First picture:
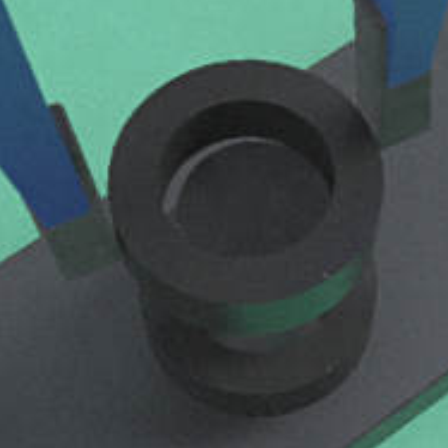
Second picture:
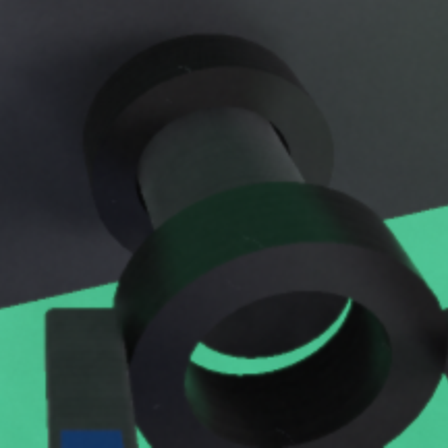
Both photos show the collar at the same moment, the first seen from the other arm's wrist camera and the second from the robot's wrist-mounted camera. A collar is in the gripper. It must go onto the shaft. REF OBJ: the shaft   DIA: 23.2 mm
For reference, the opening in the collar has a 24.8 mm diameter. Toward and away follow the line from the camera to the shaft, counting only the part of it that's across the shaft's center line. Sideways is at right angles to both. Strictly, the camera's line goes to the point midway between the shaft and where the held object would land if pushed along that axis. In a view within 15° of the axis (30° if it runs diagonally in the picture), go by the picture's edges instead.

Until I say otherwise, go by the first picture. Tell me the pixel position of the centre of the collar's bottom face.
(247, 212)

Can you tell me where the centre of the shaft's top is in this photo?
(255, 209)

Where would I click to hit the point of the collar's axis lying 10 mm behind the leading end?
(246, 180)

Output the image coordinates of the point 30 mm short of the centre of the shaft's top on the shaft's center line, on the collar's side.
(251, 106)

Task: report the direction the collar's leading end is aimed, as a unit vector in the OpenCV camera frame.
[-0.03, 0.48, 0.88]

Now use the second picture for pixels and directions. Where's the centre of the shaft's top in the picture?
(266, 292)

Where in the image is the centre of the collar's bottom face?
(258, 302)

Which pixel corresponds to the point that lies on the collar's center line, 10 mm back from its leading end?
(285, 364)

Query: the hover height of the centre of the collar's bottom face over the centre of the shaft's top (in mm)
1 mm

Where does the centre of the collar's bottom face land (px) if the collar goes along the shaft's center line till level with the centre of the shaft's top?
(255, 295)

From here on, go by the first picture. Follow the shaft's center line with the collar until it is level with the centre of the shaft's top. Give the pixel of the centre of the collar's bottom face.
(247, 216)

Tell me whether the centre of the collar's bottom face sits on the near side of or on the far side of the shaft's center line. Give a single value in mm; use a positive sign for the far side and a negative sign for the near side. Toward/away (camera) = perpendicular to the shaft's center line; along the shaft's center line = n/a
-1

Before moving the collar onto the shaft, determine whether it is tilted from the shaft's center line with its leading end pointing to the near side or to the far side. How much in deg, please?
0°

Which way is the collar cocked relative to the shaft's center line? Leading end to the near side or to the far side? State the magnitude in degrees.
0°
